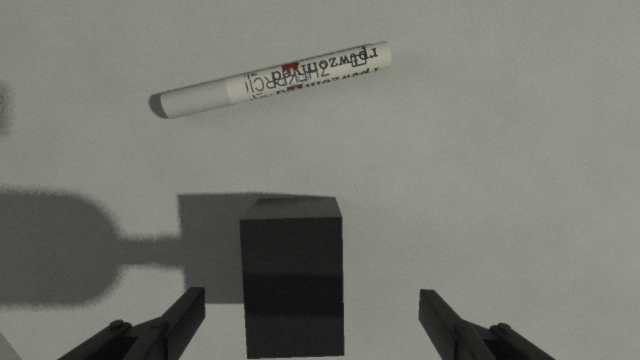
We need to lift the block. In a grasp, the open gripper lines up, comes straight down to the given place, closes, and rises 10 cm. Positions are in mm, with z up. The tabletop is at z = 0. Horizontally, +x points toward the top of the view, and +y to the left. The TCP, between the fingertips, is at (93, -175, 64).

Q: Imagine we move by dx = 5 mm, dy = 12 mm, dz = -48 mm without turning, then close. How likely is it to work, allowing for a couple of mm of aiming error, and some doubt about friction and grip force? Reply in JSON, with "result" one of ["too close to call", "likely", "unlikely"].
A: {"result": "likely"}

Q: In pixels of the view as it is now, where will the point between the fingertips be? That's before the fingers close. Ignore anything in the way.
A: (294, 258)

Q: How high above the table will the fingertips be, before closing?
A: 16 mm

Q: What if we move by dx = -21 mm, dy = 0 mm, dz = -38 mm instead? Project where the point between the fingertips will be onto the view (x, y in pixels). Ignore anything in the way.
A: (313, 304)

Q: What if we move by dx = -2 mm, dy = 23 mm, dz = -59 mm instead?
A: (278, 262)

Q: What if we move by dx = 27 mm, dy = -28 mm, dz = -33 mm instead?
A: (359, 231)

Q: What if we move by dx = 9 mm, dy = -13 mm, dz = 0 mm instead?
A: (338, 286)
